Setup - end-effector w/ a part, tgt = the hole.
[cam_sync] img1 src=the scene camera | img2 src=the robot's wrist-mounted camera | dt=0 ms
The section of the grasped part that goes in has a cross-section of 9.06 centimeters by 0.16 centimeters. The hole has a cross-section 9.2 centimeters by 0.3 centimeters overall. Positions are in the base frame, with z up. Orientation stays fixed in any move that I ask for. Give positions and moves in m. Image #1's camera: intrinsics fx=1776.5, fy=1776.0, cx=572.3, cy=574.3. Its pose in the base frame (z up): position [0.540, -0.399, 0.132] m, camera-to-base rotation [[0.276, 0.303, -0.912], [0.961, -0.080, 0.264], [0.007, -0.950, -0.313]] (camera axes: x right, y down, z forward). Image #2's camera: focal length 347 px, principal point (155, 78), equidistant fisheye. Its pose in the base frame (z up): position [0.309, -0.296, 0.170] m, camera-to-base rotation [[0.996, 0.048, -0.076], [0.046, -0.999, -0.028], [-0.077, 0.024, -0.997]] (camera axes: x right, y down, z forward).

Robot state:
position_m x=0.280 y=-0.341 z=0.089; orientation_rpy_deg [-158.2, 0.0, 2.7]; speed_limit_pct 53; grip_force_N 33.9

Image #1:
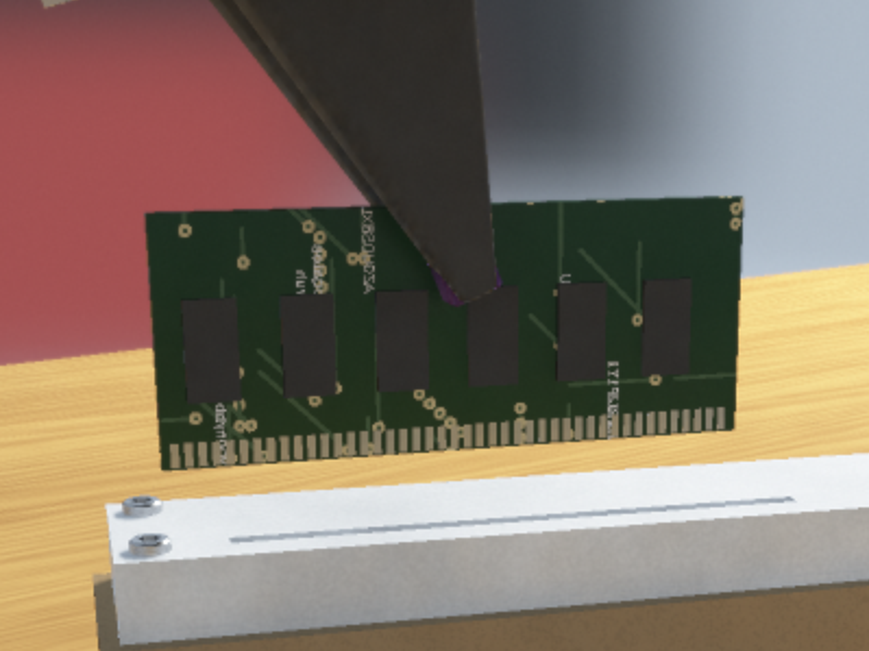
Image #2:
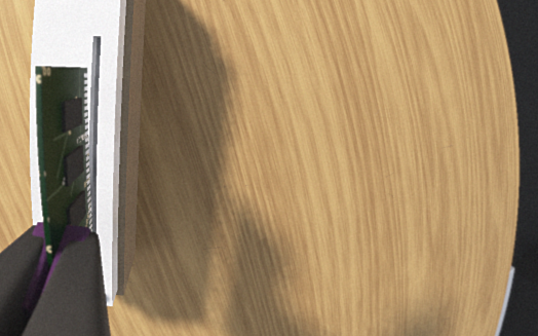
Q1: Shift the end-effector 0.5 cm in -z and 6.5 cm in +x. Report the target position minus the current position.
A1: x=0.065 y=0.000 z=-0.005

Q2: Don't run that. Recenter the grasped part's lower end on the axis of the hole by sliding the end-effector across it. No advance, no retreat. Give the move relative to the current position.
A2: x=-0.002 y=0.010 z=0.000
